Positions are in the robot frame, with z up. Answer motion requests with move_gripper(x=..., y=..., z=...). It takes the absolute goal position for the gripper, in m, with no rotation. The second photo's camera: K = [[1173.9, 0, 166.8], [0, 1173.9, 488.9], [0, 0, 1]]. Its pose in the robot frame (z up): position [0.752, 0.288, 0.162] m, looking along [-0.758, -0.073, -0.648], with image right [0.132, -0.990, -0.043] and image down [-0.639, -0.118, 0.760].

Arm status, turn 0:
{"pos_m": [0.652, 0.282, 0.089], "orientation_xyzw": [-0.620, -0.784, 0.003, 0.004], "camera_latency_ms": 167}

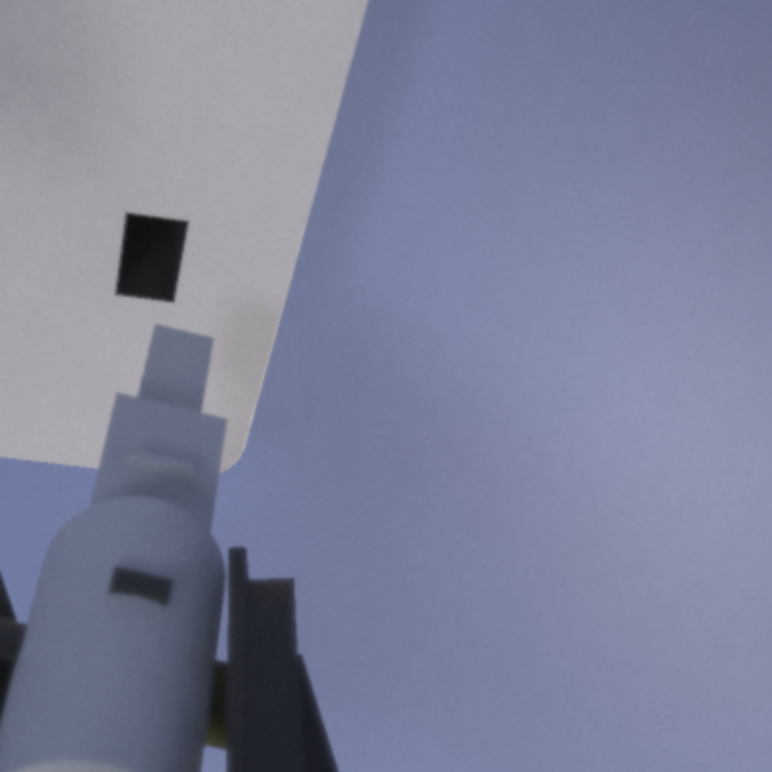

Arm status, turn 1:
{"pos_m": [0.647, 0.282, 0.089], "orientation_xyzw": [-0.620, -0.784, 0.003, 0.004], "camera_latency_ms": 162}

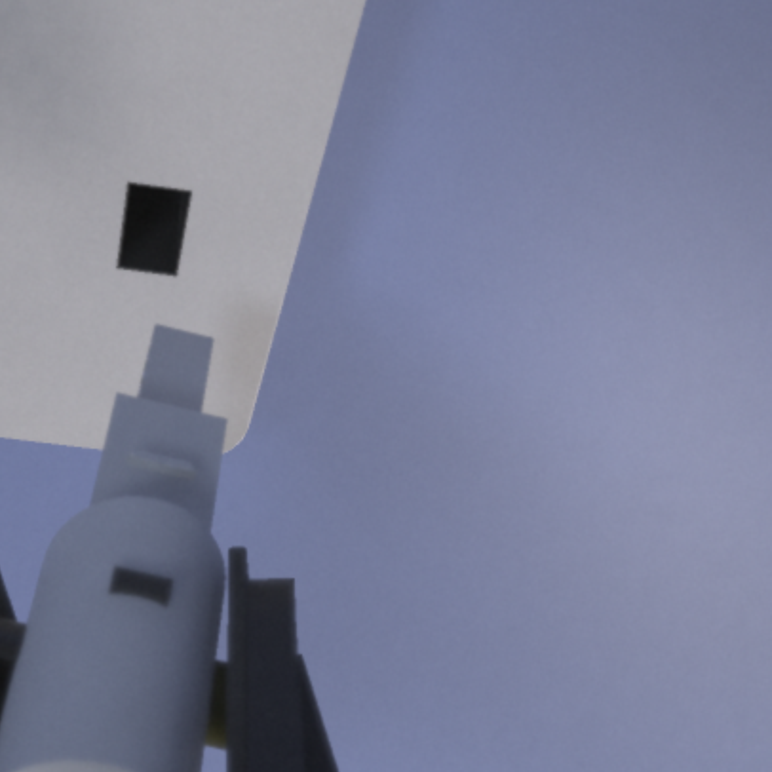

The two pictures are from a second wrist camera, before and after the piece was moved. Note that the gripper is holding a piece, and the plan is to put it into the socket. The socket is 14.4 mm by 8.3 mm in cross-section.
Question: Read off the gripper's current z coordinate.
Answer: 0.089 m
